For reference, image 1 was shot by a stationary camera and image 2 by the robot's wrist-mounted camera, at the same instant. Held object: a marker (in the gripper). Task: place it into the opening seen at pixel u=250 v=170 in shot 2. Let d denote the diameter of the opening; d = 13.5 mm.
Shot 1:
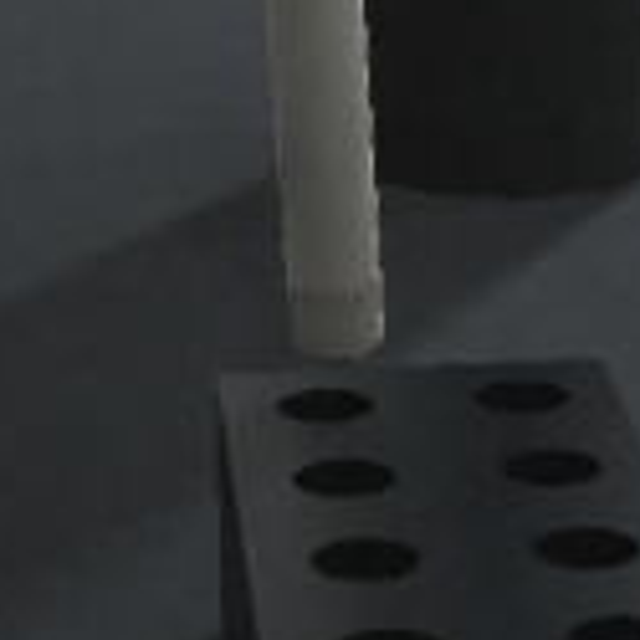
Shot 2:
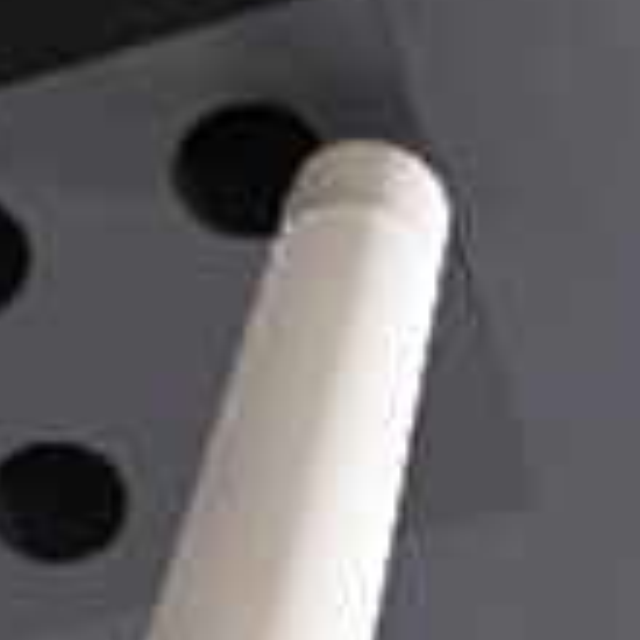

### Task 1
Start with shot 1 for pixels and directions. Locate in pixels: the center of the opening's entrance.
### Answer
(325, 405)
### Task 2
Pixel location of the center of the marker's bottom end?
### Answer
(338, 339)
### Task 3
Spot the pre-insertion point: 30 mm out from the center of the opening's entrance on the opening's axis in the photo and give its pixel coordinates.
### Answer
(323, 196)
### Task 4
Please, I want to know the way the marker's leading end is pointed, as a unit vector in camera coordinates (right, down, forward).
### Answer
[0.03, 0.88, 0.48]
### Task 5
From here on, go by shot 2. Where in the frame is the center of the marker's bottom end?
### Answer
(370, 204)
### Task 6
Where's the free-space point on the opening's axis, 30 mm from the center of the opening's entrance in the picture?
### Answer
(277, 375)
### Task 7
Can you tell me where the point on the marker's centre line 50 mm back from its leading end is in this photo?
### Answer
(267, 610)
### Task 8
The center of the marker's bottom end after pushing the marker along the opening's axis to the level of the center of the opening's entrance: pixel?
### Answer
(361, 166)
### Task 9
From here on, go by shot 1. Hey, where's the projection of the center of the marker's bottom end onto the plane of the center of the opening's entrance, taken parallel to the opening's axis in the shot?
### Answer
(338, 382)
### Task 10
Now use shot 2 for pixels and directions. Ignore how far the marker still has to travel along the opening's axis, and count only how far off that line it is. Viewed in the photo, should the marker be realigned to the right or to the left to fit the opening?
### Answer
Left
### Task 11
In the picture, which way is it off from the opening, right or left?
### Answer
right
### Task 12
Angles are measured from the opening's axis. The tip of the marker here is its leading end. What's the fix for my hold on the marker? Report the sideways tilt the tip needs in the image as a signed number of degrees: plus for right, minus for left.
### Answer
-14°
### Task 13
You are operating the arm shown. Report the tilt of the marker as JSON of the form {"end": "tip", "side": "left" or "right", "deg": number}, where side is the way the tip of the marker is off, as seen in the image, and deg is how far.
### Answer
{"end": "tip", "side": "right", "deg": 14}
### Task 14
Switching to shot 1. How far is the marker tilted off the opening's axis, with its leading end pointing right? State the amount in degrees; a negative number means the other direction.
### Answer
+3
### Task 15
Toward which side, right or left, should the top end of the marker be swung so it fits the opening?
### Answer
right
